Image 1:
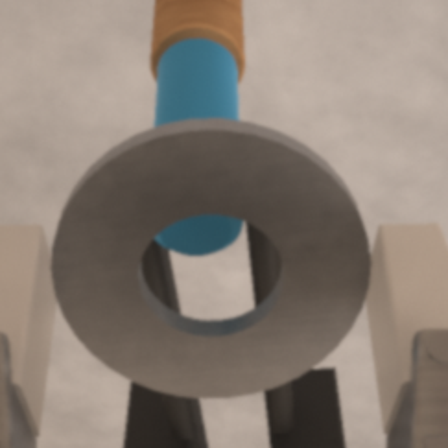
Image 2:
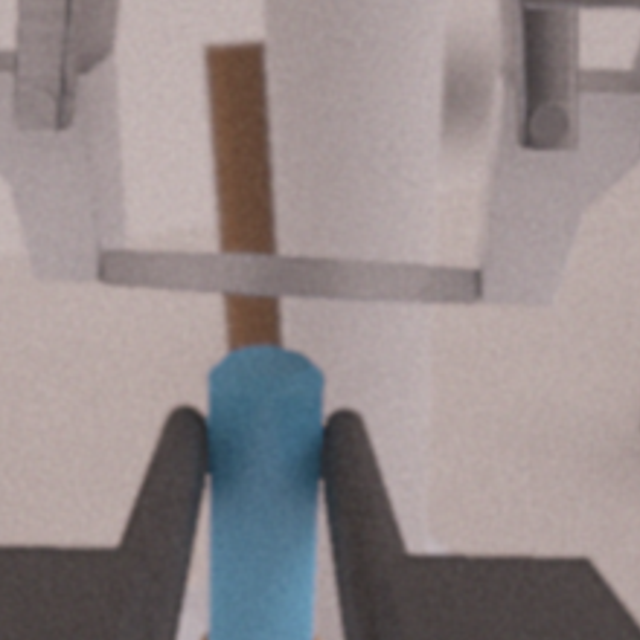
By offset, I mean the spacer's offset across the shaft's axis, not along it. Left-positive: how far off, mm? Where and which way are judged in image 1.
-2.7 mm
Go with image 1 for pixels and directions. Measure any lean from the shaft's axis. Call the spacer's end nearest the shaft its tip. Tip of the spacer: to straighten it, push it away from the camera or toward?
Toward
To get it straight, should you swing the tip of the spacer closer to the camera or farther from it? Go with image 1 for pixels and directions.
closer
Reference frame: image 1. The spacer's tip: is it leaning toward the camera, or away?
away
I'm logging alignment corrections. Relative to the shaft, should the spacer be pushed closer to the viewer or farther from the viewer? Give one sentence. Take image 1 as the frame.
It should be pushed farther from the viewer.
